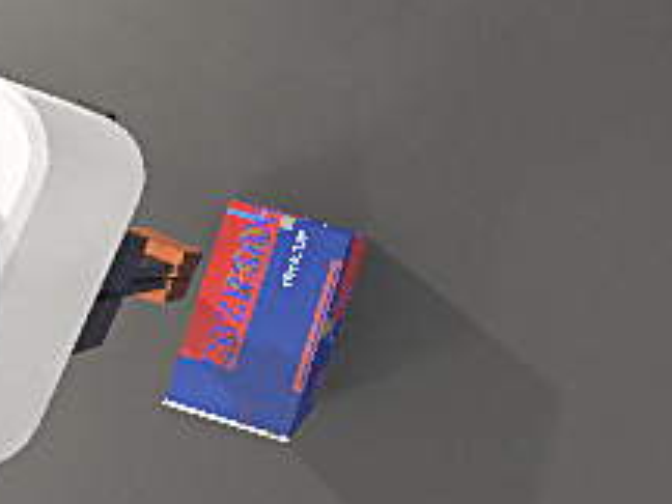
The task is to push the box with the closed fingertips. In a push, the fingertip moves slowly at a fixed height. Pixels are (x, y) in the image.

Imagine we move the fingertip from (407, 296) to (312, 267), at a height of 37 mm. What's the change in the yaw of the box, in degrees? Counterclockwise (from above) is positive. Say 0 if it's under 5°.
27
